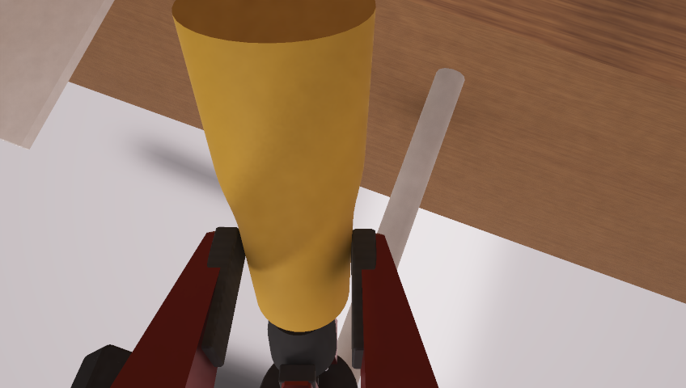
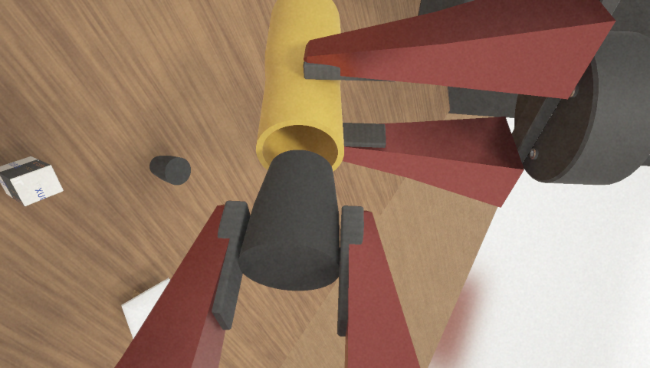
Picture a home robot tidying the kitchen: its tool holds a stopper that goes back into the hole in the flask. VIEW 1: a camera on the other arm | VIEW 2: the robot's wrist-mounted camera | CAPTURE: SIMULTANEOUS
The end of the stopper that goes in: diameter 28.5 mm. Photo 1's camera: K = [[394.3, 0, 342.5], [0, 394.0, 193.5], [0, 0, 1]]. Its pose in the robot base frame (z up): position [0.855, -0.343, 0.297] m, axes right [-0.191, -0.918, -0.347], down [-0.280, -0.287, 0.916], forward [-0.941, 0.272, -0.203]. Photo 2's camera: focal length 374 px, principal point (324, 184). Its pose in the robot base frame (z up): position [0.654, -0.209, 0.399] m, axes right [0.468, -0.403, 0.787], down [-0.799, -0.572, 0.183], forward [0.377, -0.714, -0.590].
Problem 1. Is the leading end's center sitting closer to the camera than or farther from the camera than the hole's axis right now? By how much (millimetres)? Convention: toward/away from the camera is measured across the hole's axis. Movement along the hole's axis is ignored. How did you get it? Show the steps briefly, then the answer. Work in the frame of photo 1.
Photo 1: leading end at (299, 306), hole at (303, 288)
Photo 2: leading end at (301, 172), hole at (300, 153)
Let g be the gap along the axis, d the offset away from photo 1's camera, and s the offset to the right in photo 1
s ≈ -2.1 mm
In photo 1 it looks 6.6 mm out along the axis: 0.54 g - 0.84 d - 0.01 s = 6.6
In photo 2 it looks 6.8 mm out along the axis: 0.72 g - 0.05 d + 0.69 s = 6.8
Solving: g = 11.4 mm, d = -0.5 mm
Answer: 0.5 mm closer
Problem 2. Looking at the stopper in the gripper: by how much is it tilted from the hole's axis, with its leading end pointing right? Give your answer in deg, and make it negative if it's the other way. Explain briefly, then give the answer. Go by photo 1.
Leading end at (299, 306)
30 mm back along its center line: (303, 337)
If it were straight, that would be at (303, 341)
The difference has a component of 0.0 px right
At about 2.3 px/mm, that's 0.0 / 2.3 = 0.0 mm
Its back end leans asin(0.0 / 30) = 0° that way
Answer: 0
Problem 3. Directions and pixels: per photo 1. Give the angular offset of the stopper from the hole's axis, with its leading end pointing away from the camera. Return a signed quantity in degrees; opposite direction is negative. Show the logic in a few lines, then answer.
Leading end at (299, 306)
30 mm back along its center line: (303, 337)
If it were straight, that would be at (303, 341)
The difference has a component of 4.4 px farther from the camera
At about 2.17 px/mm, that's 4.4 / 2.17 = 2.0 mm
Its back end leans asin(2.0 / 30) = 4° that way, so its leading end points closer to the camera
Answer: -4
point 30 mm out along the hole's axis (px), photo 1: (306, 327)
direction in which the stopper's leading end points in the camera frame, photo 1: [0.03, -0.67, -0.74]
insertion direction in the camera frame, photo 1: [0.02, -0.72, -0.70]
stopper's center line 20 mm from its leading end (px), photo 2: (295, 218)
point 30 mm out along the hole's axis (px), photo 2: (297, 218)
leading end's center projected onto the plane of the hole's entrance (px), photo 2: (302, 149)
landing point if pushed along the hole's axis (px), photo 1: (297, 290)
